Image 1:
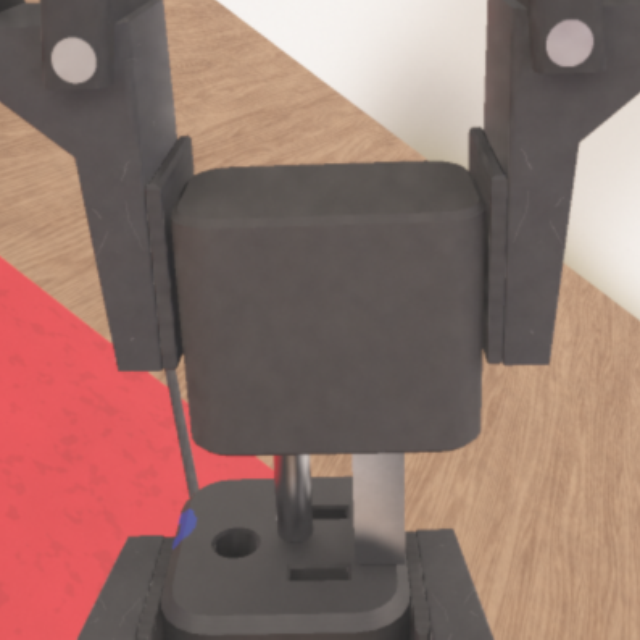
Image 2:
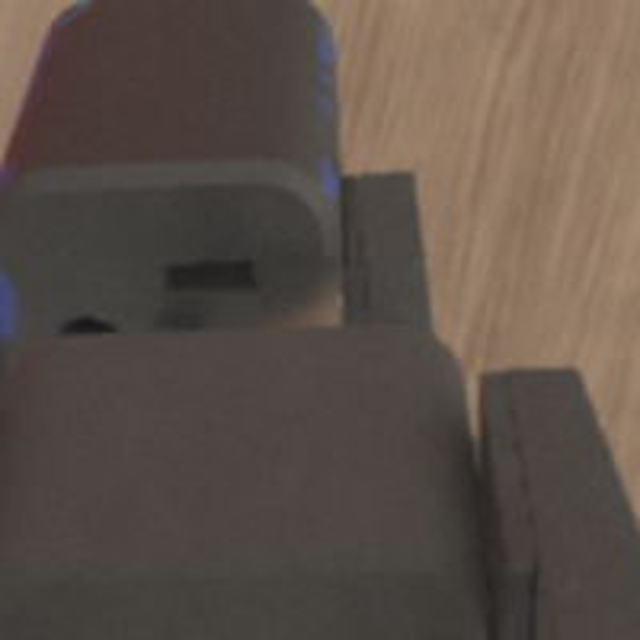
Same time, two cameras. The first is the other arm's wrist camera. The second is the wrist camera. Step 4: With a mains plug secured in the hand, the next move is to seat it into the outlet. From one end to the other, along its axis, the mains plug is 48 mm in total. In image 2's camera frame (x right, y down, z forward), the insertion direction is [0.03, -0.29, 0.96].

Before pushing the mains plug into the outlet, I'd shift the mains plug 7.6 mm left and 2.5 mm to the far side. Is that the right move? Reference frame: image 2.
Yes. It's already straight, so go ahead.
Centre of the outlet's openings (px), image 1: [280, 541]
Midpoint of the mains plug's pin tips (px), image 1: [339, 533]
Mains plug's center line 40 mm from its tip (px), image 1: [329, 252]
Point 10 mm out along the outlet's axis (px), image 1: [276, 476]
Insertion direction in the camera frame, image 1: [0.04, 0.94, 0.35]
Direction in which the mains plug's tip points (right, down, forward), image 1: [0.04, 0.94, 0.35]
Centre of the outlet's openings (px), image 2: [156, 346]
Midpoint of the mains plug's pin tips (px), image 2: [245, 330]
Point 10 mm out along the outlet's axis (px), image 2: [147, 409]
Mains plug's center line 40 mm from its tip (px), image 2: [226, 632]
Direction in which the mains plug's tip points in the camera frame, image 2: [0.03, -0.29, 0.96]
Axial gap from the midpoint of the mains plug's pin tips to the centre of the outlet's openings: 0.1 mm
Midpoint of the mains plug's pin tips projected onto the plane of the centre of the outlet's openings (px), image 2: [245, 330]
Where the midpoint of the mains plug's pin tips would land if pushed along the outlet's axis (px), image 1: [339, 534]
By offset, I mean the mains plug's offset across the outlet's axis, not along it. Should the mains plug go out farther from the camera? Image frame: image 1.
No
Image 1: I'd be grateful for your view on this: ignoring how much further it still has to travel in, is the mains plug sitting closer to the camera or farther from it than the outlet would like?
farther
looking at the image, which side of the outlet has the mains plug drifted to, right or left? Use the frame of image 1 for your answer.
right
